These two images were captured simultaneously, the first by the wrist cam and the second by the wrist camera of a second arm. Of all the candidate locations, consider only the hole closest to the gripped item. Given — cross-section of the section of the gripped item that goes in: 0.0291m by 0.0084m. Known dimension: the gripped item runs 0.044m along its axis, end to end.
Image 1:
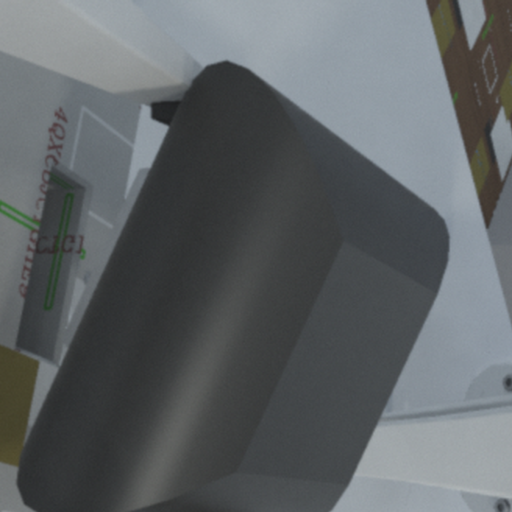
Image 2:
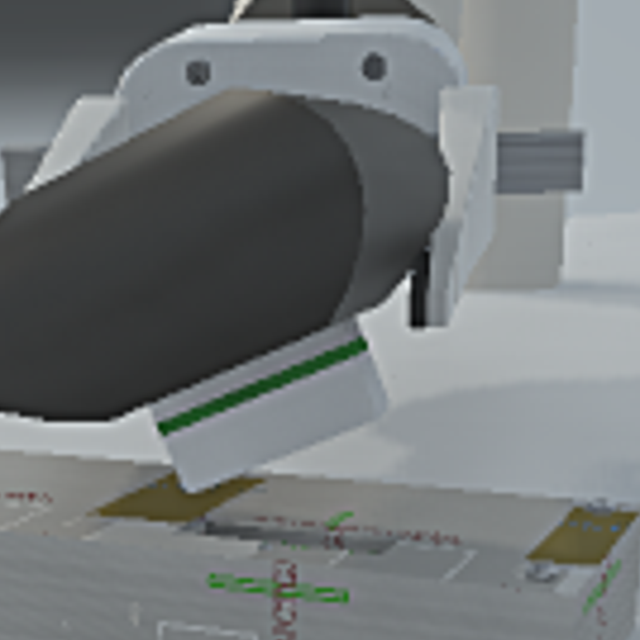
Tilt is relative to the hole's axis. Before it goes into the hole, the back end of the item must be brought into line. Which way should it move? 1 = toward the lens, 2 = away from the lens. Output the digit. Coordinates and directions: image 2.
1
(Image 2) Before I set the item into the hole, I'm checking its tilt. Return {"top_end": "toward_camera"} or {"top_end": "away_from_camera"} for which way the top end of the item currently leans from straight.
{"top_end": "away_from_camera"}
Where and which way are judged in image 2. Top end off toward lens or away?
away
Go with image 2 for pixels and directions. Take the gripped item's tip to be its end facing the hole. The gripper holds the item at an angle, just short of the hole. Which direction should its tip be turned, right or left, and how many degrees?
Left, 22 degrees
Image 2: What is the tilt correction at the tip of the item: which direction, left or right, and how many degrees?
Left, 22°
